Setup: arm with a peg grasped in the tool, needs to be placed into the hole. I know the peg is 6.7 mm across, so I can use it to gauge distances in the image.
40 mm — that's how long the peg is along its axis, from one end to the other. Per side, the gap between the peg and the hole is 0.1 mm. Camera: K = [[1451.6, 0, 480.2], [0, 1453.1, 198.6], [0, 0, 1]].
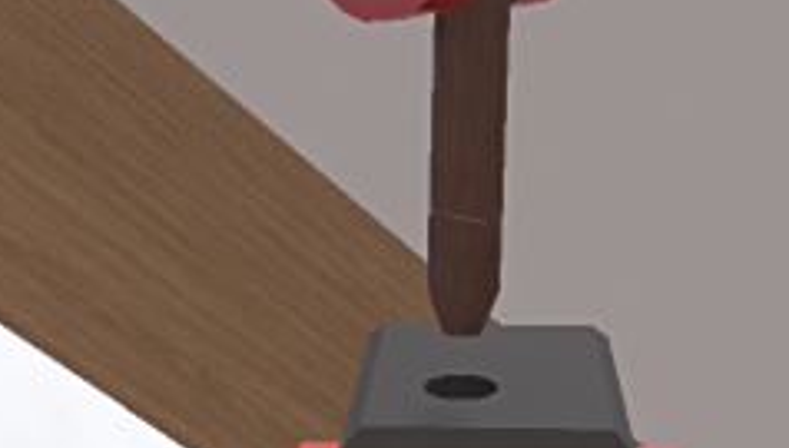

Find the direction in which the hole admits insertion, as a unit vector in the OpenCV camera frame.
[-0.01, 0.97, 0.22]
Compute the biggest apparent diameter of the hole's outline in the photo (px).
74 px
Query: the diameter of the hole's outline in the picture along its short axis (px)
26 px
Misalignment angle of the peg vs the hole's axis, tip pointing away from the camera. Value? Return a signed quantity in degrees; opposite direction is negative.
-2
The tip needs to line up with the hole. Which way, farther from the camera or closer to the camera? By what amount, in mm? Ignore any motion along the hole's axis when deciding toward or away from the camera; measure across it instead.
farther, 0.1 mm
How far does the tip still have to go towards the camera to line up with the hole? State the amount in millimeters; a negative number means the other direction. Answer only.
-0.1
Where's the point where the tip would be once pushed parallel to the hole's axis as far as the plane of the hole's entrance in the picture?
(461, 387)
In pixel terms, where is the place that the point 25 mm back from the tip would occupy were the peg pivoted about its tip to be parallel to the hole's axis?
(464, 56)
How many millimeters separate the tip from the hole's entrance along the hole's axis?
5.3 mm
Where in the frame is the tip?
(462, 332)
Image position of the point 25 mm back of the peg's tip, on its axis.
(470, 55)
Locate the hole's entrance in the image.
(460, 387)
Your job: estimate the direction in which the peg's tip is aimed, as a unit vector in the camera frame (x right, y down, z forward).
[-0.03, 0.98, 0.19]
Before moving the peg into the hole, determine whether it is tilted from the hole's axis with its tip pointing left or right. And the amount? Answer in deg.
left, 1°
